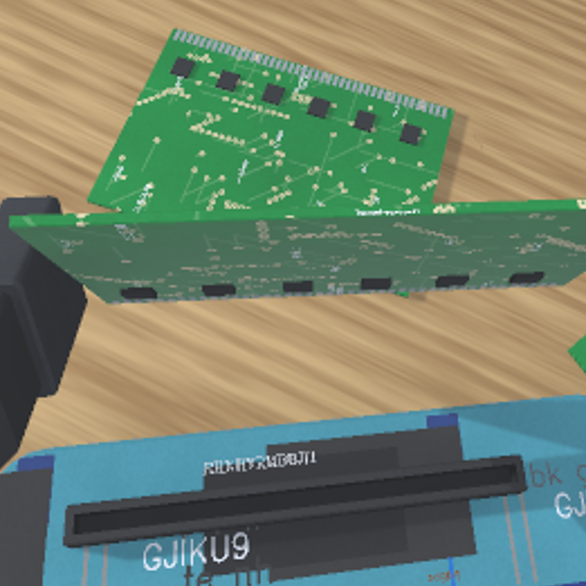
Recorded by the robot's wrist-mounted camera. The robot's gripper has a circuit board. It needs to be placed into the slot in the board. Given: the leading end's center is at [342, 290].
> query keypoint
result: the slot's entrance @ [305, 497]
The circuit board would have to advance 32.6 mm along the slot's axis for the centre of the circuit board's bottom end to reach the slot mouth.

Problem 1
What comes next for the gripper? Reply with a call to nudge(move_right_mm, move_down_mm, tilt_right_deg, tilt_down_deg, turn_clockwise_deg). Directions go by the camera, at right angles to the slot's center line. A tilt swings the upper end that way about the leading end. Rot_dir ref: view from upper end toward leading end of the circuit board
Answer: nudge(-4.0, 33.0, 2, -8, -3)
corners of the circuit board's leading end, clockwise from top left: [120, 295], [552, 278], [553, 286], [119, 303]
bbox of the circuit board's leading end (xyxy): [119, 278, 553, 303]
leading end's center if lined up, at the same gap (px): [313, 478]
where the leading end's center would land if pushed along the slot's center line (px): [331, 334]
